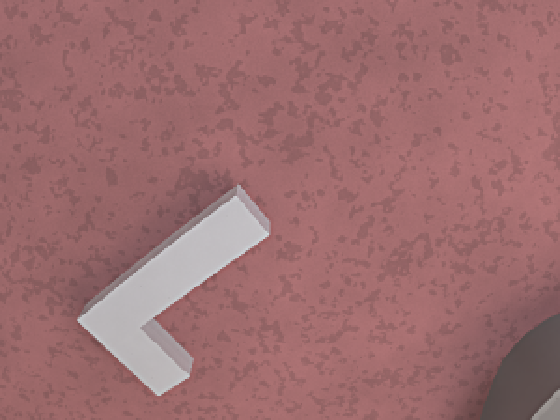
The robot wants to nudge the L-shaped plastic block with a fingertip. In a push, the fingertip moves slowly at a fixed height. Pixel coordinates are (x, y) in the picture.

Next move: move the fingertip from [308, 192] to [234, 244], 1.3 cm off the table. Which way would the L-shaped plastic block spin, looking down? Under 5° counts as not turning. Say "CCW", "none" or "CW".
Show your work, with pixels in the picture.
In the picture, it goes mostly left.
The center of mass is at [163, 295]. Projected to the push's height, it's at [162, 299].
The push's line passes through the center of mass.
Pushing left, through the center of mass, slides it with almost no turn.
Answer: none
